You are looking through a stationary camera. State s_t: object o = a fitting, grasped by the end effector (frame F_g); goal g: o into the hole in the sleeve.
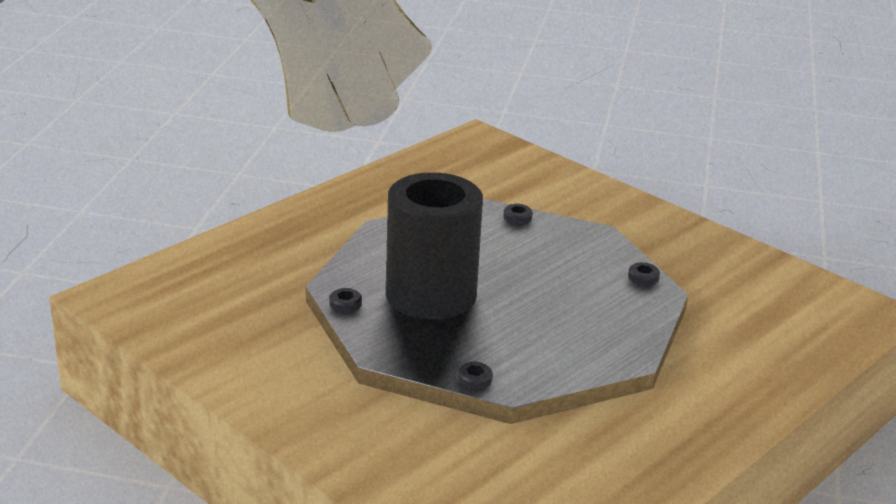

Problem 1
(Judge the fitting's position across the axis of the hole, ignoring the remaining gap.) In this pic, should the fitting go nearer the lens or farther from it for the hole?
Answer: Nearer
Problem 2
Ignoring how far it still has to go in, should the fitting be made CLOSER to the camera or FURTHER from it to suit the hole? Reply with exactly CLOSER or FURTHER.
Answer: CLOSER
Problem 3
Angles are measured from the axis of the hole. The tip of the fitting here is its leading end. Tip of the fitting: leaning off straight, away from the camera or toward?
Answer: Away
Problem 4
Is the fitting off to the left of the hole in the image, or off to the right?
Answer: It's off to the left.
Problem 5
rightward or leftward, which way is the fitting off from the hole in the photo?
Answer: leftward
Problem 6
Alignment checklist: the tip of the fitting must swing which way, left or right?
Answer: left
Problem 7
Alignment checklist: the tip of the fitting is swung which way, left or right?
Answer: right
